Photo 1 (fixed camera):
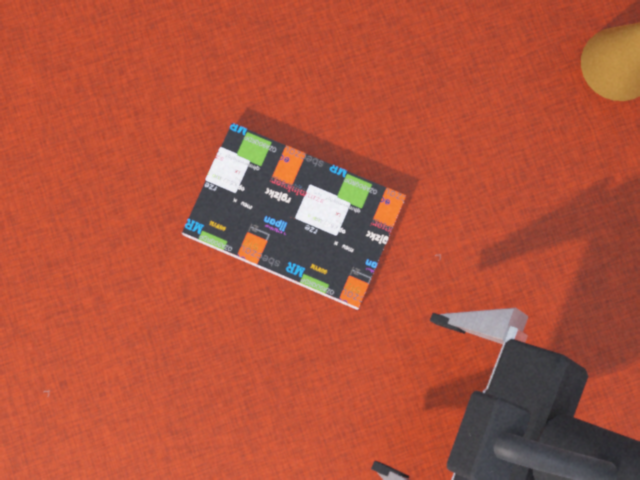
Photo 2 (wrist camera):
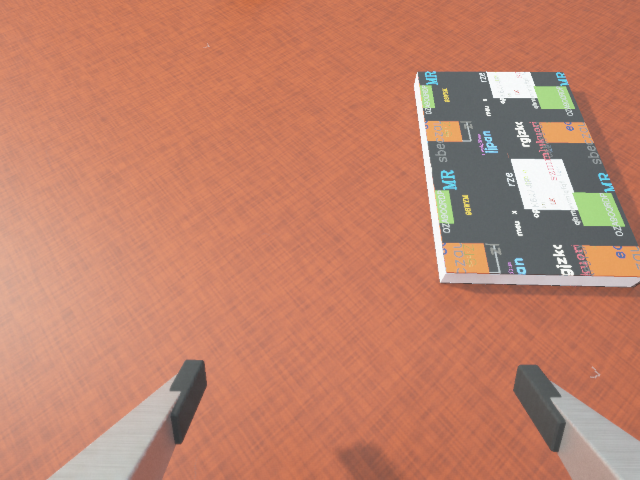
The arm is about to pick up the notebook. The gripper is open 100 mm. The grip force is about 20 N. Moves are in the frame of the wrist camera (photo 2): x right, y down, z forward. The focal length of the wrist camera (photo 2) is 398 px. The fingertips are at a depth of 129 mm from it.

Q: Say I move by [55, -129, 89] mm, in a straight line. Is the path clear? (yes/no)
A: yes

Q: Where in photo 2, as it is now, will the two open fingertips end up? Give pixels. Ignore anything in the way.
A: [352, 85] and [536, 85]

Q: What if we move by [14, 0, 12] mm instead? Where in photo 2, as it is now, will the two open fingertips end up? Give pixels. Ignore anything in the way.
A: [254, 361] and [537, 365]

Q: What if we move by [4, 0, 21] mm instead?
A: [232, 354] and [496, 357]

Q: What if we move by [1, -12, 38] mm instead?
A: [234, 313] and [472, 316]
